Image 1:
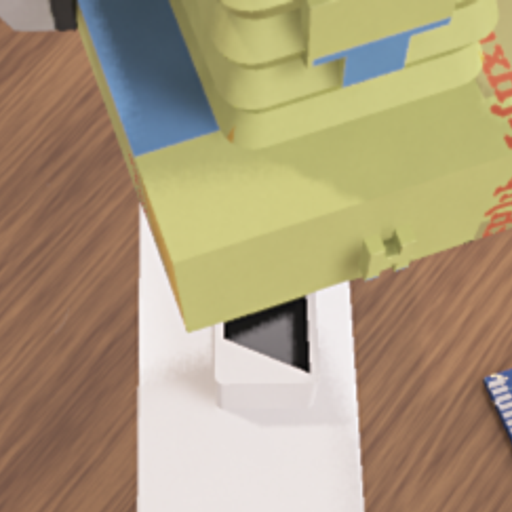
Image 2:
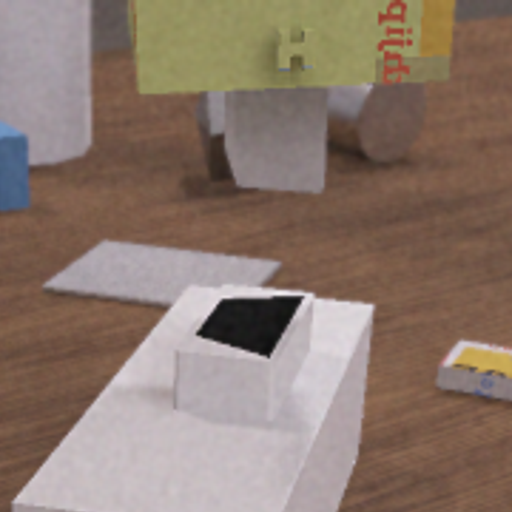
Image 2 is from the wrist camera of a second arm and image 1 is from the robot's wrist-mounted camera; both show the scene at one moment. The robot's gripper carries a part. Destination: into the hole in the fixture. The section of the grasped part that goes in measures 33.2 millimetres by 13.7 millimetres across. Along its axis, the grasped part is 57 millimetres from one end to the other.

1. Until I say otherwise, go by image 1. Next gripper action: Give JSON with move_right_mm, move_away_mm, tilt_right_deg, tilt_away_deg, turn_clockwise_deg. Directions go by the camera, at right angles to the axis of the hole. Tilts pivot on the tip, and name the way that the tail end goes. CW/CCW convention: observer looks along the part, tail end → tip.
{"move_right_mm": -1.6, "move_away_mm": -2.4, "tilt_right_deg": 2, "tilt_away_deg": 2, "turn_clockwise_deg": 18}
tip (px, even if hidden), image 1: (285, 171)
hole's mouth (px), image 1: (264, 283)
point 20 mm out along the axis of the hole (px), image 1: (270, 210)
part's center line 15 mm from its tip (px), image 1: (288, 92)
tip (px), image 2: (270, 169)
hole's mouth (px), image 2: (248, 320)
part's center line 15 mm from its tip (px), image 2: (271, 74)
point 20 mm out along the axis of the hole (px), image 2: (254, 206)
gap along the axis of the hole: 25.8 mm
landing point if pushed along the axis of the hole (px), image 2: (261, 317)
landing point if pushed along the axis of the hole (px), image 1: (274, 272)

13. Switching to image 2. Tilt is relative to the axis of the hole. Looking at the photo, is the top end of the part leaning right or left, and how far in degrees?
Left, 3°

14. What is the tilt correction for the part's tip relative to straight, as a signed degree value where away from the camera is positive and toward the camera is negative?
-2°
